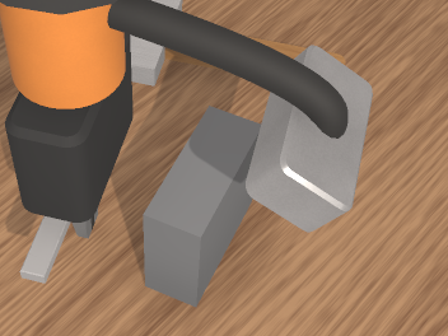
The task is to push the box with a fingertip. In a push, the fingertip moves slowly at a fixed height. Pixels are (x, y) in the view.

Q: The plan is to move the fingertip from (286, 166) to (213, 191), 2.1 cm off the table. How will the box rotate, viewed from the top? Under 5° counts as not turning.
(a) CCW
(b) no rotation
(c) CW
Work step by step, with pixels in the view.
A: In the view, it goes mostly left.
The center of mass is at (202, 207). Projected to the push's height, it's at (201, 218).
The push's line passes above the center of mass.
Pushing left, above the center of mass, turns it counterclockwise.
Answer: a
